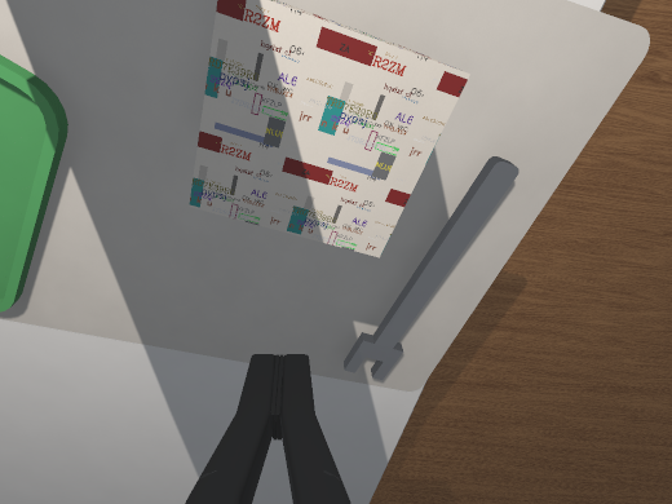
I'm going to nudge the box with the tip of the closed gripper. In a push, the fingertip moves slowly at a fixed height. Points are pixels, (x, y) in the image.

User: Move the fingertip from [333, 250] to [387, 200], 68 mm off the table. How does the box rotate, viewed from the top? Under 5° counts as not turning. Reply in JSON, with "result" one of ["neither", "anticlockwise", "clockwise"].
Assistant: {"result": "anticlockwise"}
